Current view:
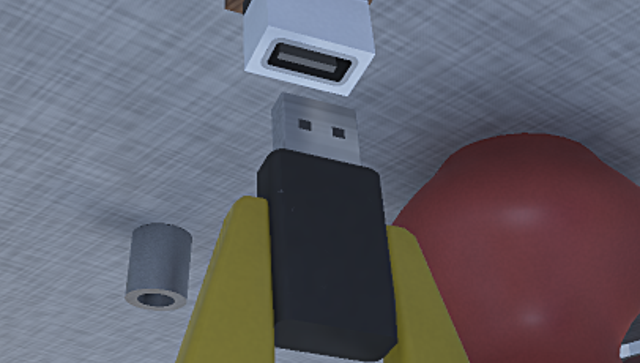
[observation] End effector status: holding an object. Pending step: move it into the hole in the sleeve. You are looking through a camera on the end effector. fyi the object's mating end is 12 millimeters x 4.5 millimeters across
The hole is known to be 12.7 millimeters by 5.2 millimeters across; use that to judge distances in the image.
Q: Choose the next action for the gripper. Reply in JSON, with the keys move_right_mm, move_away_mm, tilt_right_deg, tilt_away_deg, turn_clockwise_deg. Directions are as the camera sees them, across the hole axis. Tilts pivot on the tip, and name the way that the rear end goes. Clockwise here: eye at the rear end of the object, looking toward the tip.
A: {"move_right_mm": 0.0, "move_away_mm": 0.0, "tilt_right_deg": 0, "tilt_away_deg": 0, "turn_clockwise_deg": 0}

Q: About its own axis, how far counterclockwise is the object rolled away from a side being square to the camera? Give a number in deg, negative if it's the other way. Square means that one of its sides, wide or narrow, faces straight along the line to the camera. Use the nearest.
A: -26
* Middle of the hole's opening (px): (309, 62)
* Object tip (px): (313, 109)
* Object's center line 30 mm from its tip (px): (326, 282)
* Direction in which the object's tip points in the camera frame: [-0.04, -0.76, 0.65]
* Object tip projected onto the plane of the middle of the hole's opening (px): (309, 62)
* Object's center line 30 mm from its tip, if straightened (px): (327, 282)
